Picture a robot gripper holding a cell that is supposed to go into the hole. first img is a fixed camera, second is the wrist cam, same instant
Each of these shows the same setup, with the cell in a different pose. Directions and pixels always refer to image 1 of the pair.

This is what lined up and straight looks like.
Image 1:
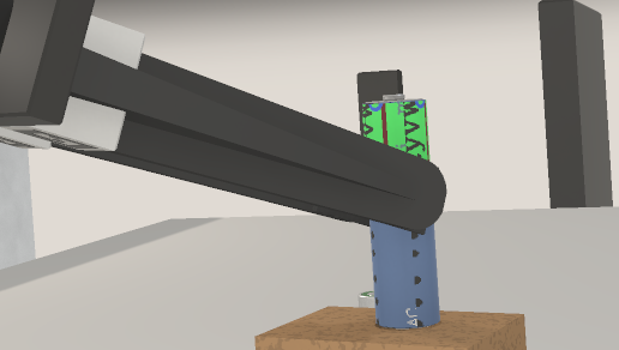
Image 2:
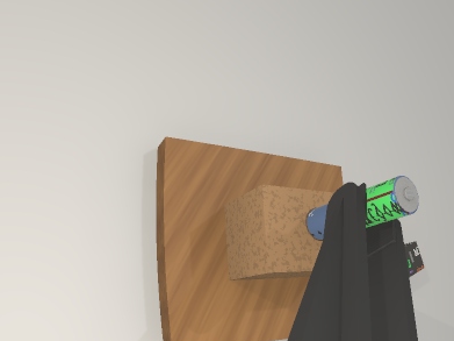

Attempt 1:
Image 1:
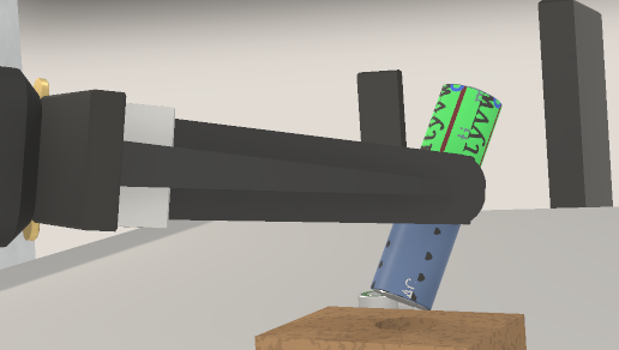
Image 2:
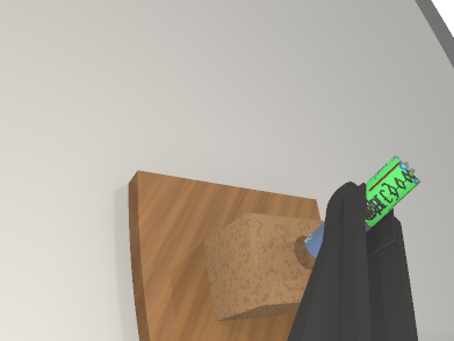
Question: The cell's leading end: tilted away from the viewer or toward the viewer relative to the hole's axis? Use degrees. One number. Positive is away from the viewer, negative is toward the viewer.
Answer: -15.1
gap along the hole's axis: 5.6 mm

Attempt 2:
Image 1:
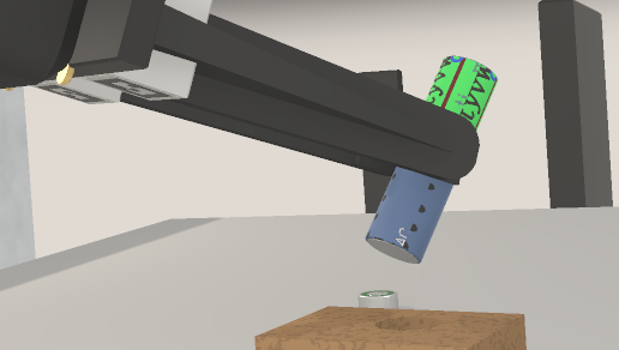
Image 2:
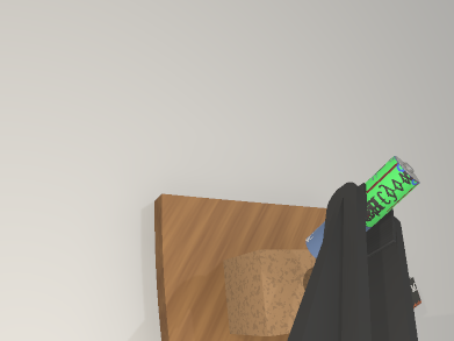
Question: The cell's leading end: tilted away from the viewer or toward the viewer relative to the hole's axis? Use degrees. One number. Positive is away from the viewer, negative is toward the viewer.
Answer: -21.6
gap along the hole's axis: 14.3 mm

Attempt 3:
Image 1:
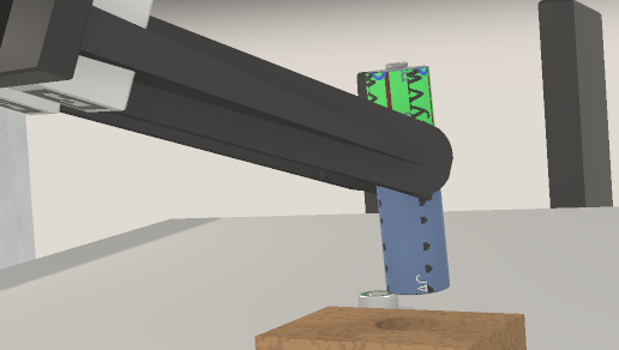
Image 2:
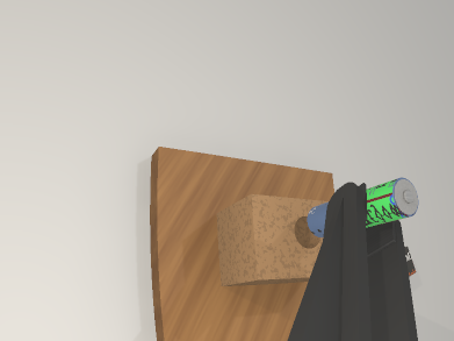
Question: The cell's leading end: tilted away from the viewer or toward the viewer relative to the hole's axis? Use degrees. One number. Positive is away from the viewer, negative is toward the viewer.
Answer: 1.8
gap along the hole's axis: 7.3 mm
